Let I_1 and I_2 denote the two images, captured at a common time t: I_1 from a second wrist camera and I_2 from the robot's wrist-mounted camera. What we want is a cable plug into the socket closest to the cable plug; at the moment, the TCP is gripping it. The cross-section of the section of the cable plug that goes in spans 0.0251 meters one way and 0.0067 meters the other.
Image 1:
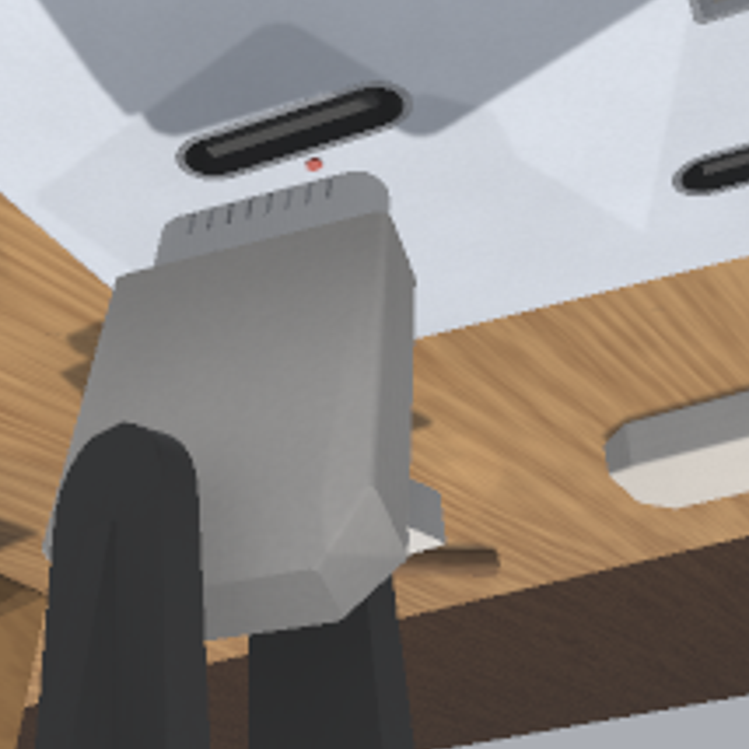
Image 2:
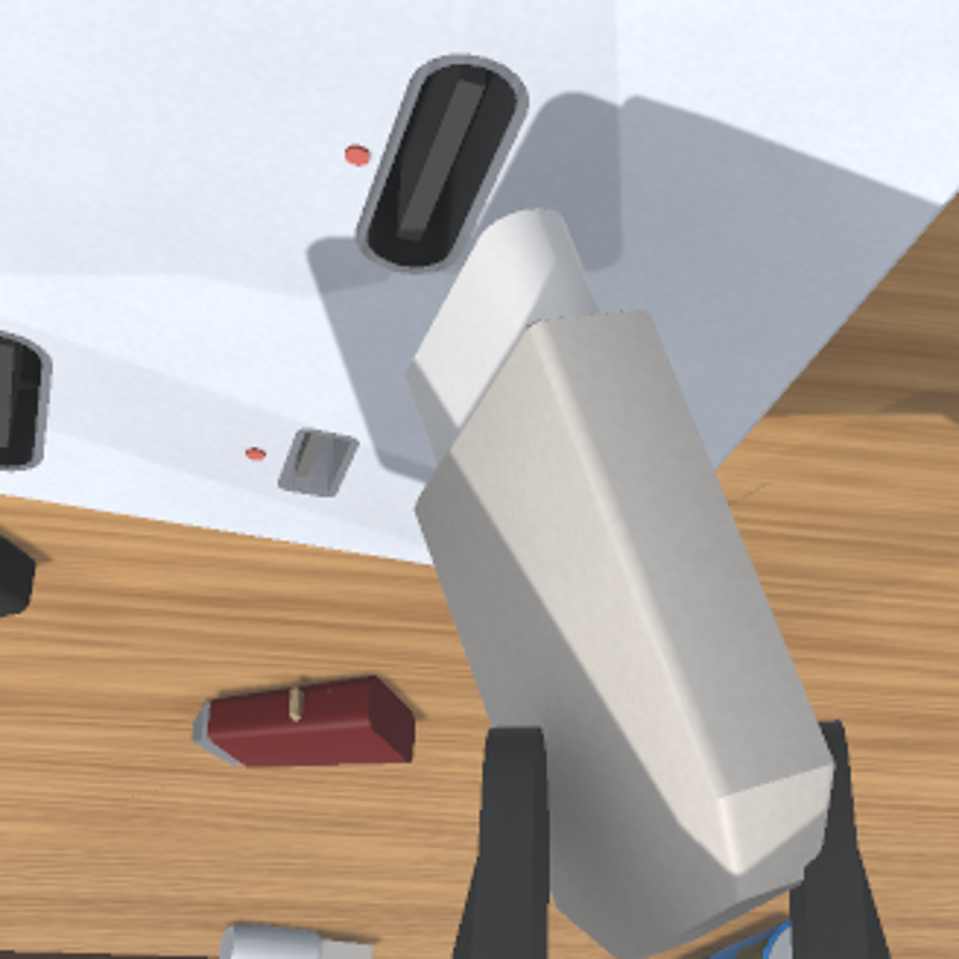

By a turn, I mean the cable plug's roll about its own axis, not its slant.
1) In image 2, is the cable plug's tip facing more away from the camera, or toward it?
Away
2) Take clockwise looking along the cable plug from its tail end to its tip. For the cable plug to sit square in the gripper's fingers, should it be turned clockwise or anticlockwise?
Anticlockwise
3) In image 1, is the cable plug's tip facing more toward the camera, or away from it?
Away
